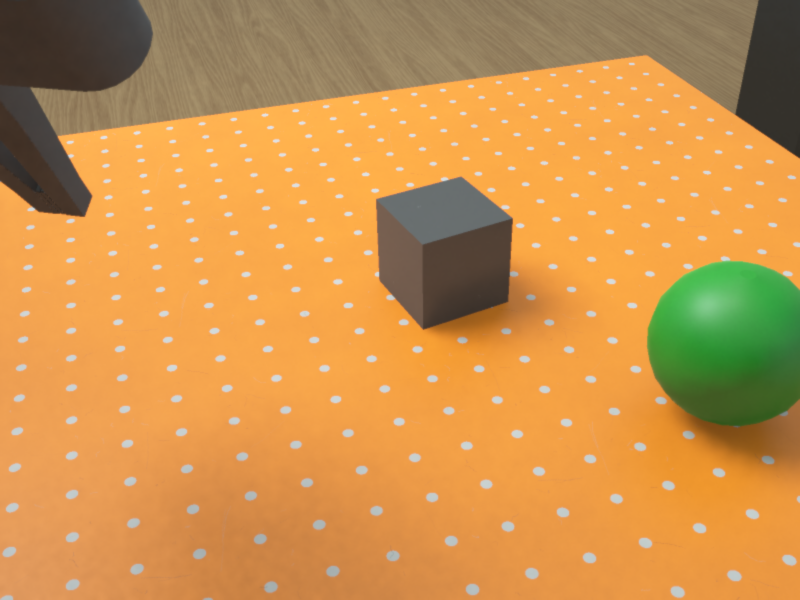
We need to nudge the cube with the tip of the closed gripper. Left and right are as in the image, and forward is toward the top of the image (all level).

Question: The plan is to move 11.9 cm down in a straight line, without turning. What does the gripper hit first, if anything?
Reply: The table
